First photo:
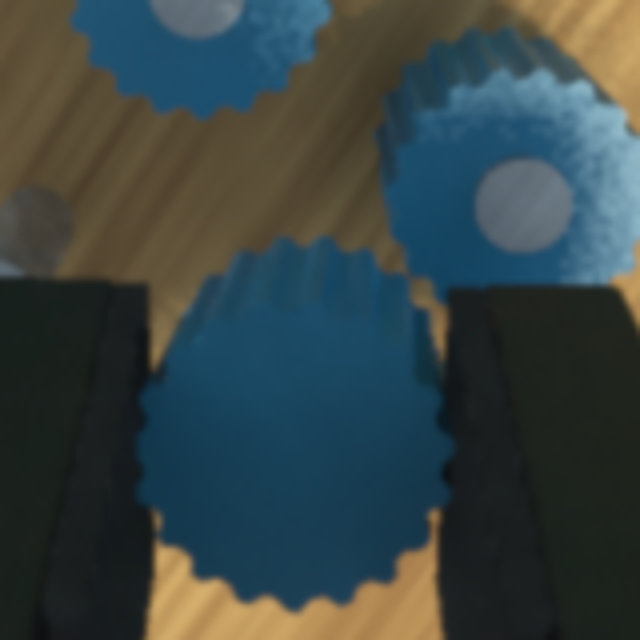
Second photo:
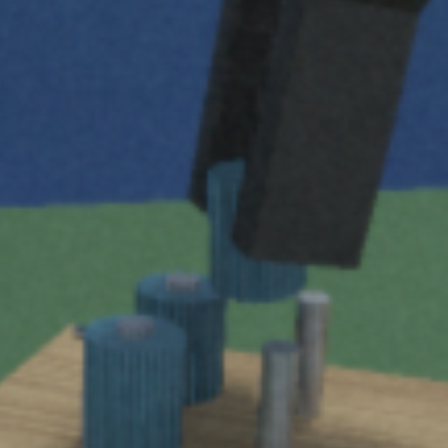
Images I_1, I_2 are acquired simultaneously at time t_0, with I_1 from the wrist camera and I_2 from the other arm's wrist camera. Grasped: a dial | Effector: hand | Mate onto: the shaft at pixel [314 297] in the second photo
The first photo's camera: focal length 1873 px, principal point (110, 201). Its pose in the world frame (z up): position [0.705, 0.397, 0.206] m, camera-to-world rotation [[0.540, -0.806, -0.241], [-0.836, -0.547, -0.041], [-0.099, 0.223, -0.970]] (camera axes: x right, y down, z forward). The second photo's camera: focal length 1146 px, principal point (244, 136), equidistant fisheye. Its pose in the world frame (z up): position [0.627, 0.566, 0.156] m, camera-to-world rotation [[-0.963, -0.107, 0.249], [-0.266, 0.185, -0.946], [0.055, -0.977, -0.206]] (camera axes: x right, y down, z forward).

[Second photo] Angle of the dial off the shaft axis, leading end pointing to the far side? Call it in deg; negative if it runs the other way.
+4
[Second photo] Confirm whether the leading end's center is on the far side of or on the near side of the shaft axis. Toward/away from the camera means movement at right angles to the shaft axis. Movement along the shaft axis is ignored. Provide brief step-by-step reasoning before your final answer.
The second photo: leading end at (257, 284), shaft at (314, 297)
The first photo: leading end at (306, 366), shaft at (302, 506)
Let g be the gap along the axis, d the offset away from the second photo's camera, and s the offset to the right in the second photo
s ≈ -10.4 mm
In the second photo it looks 1.6 mm out along the axis: 0.94 g + 0.34 d + 0.01 s = 1.6
In the first photo it looks 0.3 mm across the axis (right is positive): 0.93 d - 0.38 s = 0.3
Solving: g = 3.2 mm, d = -3.9 mm
Answer: Near side
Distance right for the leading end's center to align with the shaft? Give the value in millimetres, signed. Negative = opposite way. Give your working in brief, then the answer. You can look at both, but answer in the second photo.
Leading end at (257, 284), shaft at (314, 297)
Gap along the axis ≈ 3.2 mm
Pushed straight on, it lands at (256, 300)
Its miss has a component of 56.8 px left
Scale that way ≈ 5.45 px/mm
Offset = 56.8 / 5.45 = 10.4 mm
Answer: +10.4
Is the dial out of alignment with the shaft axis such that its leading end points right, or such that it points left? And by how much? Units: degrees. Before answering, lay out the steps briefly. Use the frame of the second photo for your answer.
Leading end at (257, 284)
10 mm back along its center line: (258, 232)
If it were straight, that would be at (261, 231)
The difference has a component of 3.0 px left
At about 5.6 px/mm, that's 3.0 / 5.6 = 0.5 mm
Its tail end leans asin(0.5 / 10) = 3° that way, so its leading end points right
Answer: Right, 3°
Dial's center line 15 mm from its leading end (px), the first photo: (295, 427)
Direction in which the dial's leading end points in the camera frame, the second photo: [0.00, 0.96, 0.27]
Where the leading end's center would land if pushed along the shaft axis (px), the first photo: (306, 352)
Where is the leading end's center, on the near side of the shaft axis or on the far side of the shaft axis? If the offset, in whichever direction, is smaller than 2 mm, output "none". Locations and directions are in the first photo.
Near side
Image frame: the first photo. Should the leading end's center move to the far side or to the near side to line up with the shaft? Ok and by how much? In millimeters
Far side, 11.1 mm
